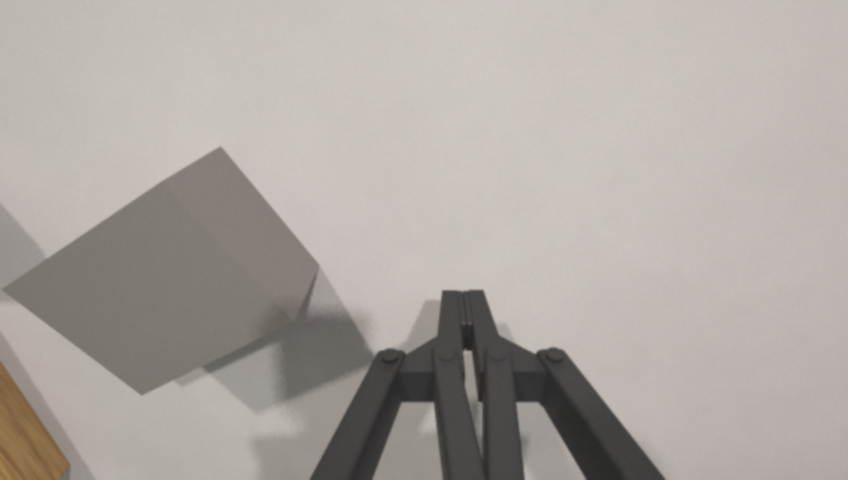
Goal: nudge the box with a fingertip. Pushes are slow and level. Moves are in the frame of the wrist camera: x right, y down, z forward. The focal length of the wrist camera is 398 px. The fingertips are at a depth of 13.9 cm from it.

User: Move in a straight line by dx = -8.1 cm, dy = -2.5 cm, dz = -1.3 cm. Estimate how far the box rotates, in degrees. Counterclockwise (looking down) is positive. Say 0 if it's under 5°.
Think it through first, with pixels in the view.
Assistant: The push goes from (462, 303) to (210, 230).
In the view, it goes mostly left.
The center of mass is at (179, 275). Projected to the push's height, it's at (172, 283).
The push's line passes above the center of mass.
Pushing left, above the center of mass, turns it counterclockwise.
Answer: 18
